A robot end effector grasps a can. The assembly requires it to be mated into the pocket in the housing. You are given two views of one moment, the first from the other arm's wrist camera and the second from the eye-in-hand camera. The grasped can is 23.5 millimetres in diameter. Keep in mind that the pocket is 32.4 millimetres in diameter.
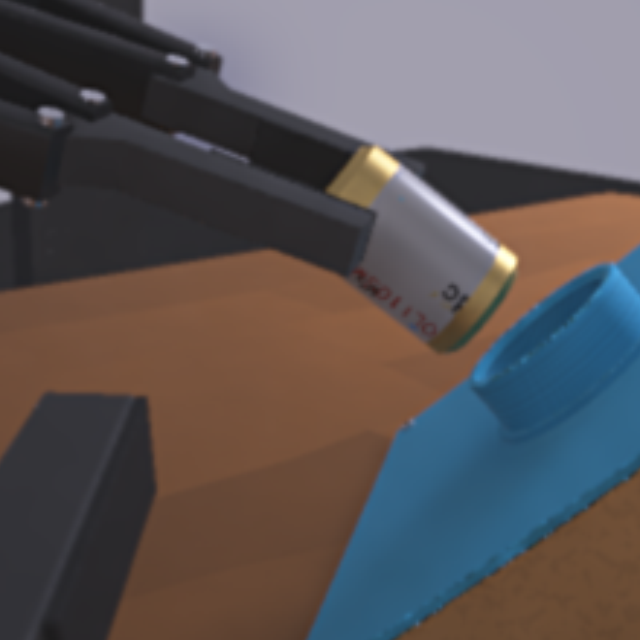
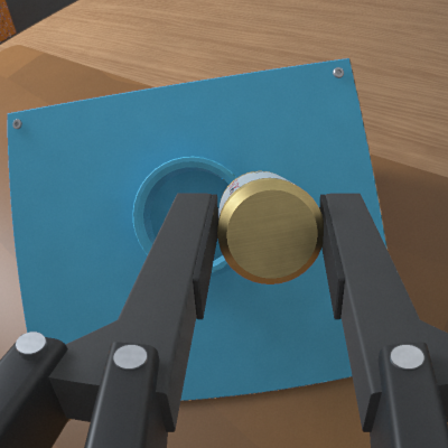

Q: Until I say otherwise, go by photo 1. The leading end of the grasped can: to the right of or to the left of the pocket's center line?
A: Left
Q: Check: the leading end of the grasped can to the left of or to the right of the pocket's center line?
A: Left
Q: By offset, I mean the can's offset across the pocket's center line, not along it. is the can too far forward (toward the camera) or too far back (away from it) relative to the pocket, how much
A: too far forward, 21.4 mm
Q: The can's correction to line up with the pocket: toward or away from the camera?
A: Away
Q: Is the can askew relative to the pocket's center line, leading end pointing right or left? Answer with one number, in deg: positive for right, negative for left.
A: 11
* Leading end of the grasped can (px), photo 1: (484, 311)
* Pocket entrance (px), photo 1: (539, 323)
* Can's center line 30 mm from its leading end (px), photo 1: (360, 213)
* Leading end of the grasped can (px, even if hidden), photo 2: (259, 210)
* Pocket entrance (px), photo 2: (190, 216)
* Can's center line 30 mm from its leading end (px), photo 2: (269, 228)
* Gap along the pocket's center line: 12.7 mm
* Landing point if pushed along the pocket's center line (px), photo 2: (260, 211)
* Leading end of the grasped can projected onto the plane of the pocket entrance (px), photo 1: (526, 361)
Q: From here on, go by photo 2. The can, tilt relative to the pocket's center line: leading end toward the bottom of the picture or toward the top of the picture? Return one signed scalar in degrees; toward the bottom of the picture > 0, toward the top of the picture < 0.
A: -10
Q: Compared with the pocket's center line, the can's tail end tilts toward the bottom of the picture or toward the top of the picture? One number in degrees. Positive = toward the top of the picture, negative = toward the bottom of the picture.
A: -10
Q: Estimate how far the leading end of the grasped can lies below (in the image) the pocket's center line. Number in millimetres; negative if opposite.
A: -1.7
